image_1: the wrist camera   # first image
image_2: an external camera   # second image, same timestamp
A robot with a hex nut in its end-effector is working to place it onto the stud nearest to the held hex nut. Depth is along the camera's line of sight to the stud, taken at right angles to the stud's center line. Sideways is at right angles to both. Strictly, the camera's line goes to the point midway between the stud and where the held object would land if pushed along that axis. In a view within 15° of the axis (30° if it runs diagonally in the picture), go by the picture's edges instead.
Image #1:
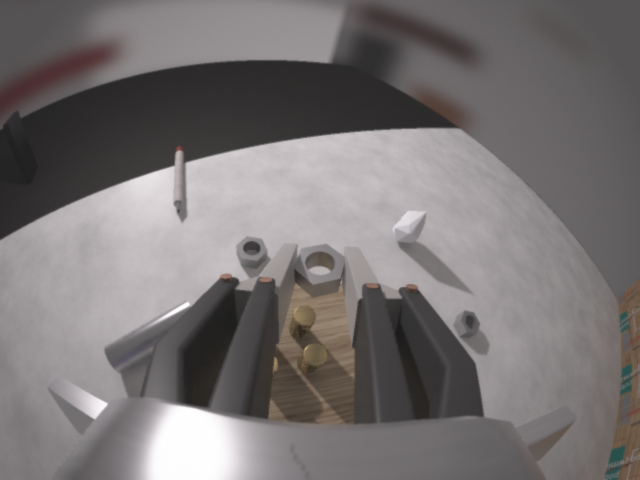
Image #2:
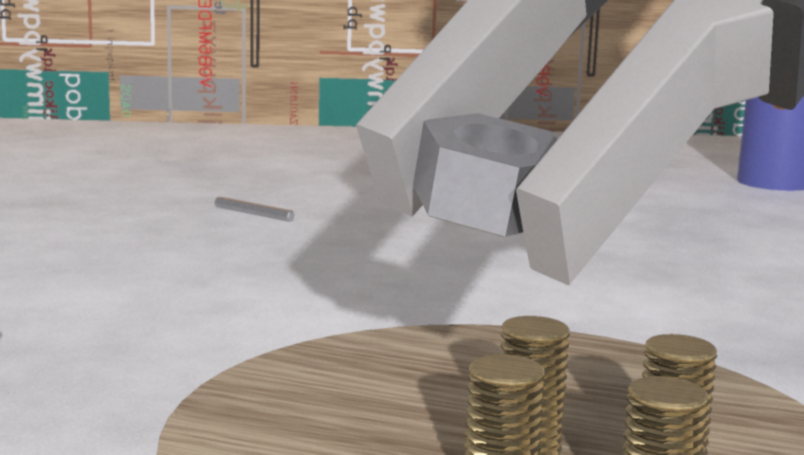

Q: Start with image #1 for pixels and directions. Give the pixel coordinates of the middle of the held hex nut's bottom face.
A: x=319, y=277

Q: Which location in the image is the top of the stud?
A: x=305, y=314

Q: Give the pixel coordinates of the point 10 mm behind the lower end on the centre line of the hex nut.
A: x=319, y=266

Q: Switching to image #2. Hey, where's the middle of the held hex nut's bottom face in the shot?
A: x=484, y=205

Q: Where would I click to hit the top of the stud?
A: x=506, y=366

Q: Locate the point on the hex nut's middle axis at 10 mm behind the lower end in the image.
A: x=493, y=156

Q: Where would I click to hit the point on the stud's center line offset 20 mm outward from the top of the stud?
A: x=512, y=272

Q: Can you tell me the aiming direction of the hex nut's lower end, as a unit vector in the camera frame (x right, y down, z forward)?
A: [-0.15, 0.91, 0.39]

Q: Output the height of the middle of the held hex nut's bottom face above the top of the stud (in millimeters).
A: 35.2 mm

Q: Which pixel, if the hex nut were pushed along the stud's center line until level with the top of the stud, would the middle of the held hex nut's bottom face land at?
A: x=475, y=378

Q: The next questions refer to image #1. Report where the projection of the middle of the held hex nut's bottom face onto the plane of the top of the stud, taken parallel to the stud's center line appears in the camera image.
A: x=308, y=302

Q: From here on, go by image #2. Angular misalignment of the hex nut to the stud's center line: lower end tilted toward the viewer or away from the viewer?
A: away

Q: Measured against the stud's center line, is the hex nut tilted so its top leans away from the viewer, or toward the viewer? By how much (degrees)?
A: toward, 8.7°

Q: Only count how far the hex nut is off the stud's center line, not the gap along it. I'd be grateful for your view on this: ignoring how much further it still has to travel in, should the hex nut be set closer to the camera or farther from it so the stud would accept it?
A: farther
